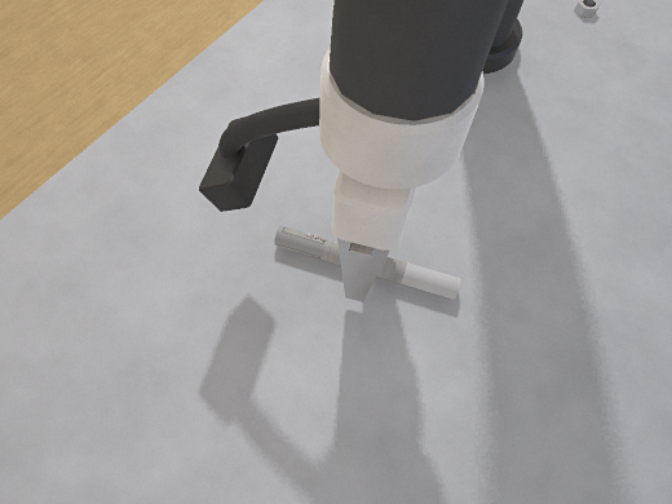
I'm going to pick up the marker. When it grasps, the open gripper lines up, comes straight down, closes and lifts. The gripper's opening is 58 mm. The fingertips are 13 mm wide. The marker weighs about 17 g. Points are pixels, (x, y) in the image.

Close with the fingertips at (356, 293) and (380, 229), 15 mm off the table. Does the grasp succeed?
No
